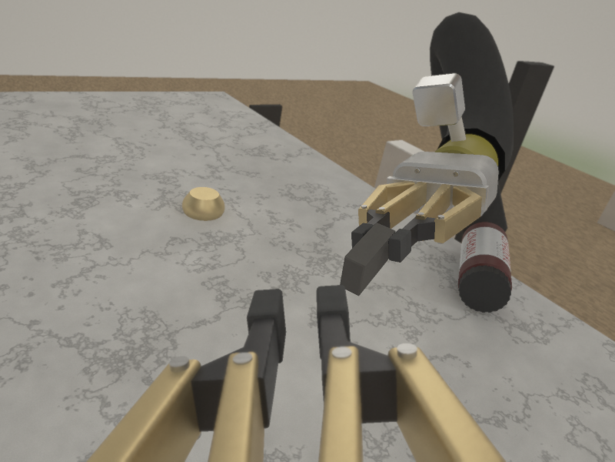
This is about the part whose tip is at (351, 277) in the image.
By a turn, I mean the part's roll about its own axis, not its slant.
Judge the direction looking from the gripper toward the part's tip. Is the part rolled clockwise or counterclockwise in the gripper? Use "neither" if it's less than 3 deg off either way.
counterclockwise
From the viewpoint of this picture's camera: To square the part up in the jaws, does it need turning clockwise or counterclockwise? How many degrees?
16 deg counterclockwise
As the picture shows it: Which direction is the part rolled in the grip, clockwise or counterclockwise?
clockwise
